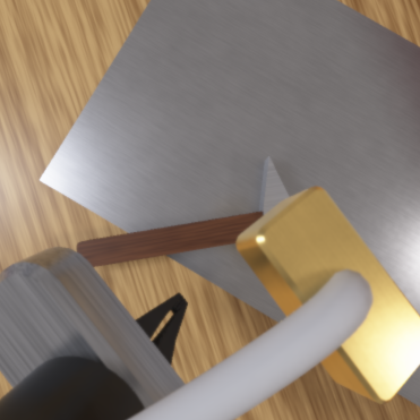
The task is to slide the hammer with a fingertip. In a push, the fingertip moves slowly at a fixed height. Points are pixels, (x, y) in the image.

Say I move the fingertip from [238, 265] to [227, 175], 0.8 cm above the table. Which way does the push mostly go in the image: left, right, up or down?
up

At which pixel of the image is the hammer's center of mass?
[268, 227]

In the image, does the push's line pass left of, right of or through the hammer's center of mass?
Left of it

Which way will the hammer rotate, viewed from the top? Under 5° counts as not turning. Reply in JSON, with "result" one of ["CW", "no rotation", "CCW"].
{"result": "CW"}
